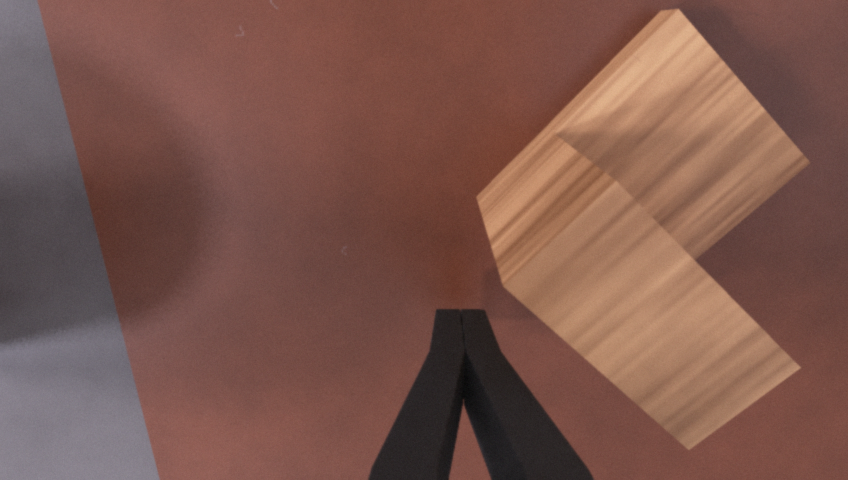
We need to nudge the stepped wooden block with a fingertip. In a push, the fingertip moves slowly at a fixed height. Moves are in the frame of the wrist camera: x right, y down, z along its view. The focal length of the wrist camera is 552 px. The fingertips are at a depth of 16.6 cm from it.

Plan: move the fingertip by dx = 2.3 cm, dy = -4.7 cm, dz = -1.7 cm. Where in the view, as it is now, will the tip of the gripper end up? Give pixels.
(547, 170)

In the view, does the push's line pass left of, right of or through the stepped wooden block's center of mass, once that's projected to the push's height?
Left of it

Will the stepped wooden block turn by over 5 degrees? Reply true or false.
true

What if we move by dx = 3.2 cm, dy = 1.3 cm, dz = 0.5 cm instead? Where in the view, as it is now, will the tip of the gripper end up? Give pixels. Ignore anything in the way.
(562, 373)
